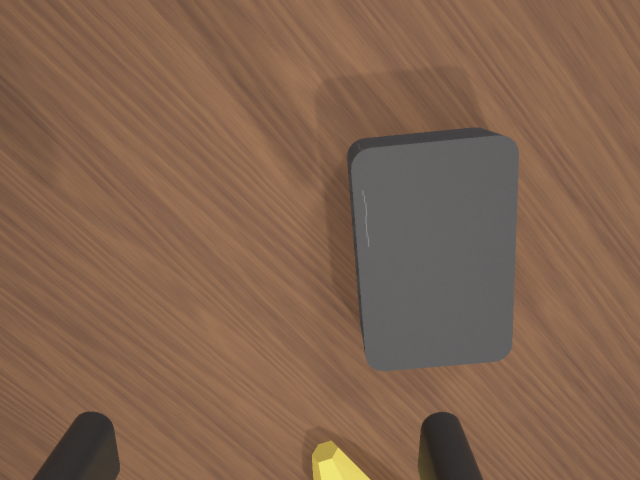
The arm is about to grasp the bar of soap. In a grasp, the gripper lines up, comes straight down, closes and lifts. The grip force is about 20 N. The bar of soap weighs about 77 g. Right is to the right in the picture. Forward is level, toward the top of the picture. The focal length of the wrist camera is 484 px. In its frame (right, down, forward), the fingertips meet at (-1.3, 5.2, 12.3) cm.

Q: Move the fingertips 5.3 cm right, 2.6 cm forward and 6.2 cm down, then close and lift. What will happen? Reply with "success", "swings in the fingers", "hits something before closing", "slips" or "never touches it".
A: success
